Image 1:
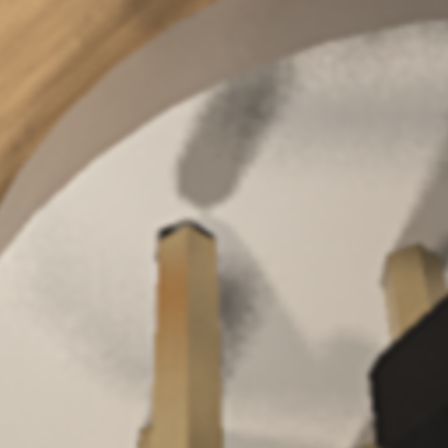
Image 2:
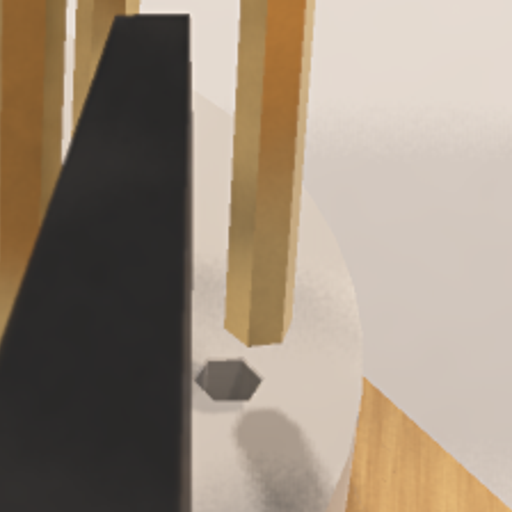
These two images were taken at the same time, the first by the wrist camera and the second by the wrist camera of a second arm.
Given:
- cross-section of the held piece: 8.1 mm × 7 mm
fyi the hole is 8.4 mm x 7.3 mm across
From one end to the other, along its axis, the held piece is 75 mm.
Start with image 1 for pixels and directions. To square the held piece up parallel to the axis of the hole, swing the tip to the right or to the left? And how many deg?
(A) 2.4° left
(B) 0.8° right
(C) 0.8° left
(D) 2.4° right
D
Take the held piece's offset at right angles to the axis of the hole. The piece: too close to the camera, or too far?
Too close
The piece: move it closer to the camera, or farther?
Farther
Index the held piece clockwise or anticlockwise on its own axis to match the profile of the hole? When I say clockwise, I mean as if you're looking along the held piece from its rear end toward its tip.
clockwise
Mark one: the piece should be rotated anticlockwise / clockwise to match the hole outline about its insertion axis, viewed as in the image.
clockwise
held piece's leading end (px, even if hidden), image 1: (187, 255)
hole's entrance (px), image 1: (185, 248)
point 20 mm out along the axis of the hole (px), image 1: (178, 324)
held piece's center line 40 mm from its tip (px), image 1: (187, 439)
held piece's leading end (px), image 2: (257, 328)
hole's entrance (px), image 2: (228, 378)
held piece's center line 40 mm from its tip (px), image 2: (276, 30)
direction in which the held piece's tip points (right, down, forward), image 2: [-0.03, 0.90, 0.43]
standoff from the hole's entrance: 11.2 mm
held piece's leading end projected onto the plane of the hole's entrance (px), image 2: (250, 403)
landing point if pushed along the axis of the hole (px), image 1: (191, 214)
